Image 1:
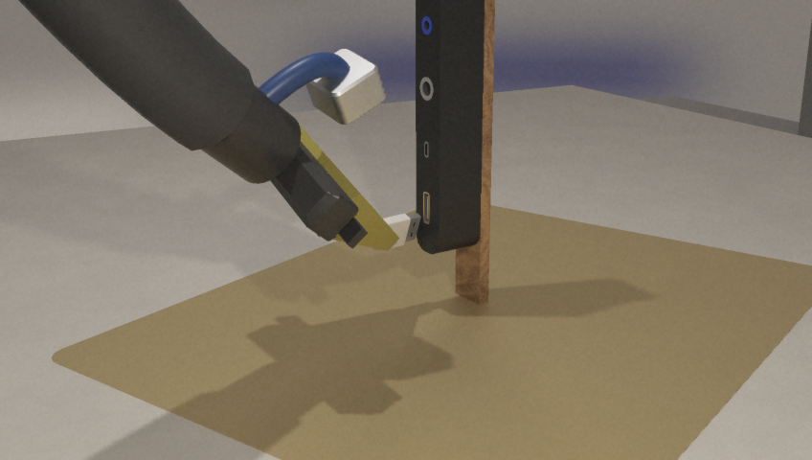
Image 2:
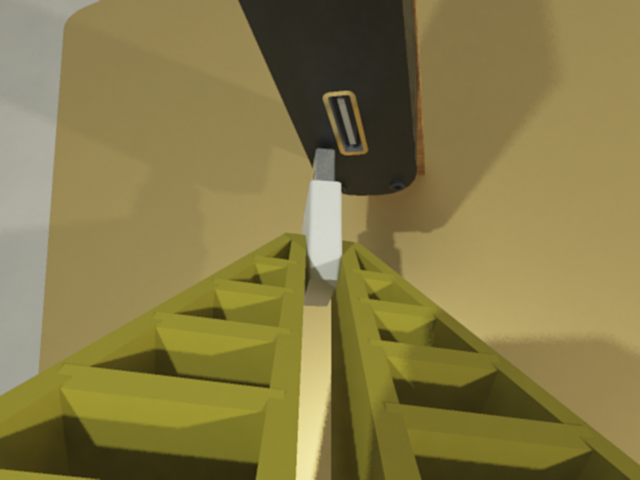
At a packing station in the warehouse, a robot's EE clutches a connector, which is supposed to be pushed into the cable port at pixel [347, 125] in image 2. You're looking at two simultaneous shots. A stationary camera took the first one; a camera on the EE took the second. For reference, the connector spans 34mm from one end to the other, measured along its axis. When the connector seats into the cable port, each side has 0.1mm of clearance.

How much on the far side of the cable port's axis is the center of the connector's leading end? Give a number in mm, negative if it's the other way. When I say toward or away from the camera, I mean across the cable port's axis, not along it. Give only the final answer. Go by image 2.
17.2

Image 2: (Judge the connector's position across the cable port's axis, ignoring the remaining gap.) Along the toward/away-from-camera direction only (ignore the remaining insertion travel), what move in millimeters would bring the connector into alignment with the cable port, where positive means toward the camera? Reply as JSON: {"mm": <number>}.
{"mm": 17.2}

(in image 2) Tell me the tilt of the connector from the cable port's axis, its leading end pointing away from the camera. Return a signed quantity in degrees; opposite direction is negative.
1

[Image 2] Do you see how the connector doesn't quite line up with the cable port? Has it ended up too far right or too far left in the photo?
It's ended up too far left.

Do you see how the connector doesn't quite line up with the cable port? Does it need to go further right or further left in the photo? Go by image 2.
It needs to go further right.

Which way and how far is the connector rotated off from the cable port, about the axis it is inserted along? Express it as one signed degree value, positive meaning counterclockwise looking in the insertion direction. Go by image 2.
-21°

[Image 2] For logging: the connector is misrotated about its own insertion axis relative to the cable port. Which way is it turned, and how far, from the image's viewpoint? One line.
clockwise 21 degrees
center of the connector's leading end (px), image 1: (416, 226)
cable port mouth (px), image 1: (426, 208)
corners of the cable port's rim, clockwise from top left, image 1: (424, 192), (428, 194), (428, 223), (424, 221)
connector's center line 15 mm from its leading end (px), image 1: (398, 230)
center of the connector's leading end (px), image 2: (320, 171)
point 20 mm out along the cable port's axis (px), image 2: (339, 200)
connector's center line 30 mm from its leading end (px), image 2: (319, 276)
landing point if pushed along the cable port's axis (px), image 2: (321, 166)
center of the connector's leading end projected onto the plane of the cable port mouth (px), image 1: (418, 226)

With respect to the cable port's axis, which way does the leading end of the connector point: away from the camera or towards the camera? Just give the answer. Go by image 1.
away

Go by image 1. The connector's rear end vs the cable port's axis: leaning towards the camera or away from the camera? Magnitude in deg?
towards, 5°
